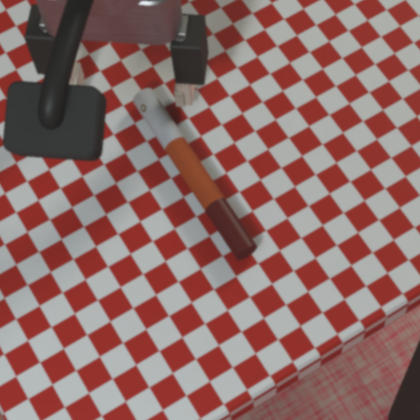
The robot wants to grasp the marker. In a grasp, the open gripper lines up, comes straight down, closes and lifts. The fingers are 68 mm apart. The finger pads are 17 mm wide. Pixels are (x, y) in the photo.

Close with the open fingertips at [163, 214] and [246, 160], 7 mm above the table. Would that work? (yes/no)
yes
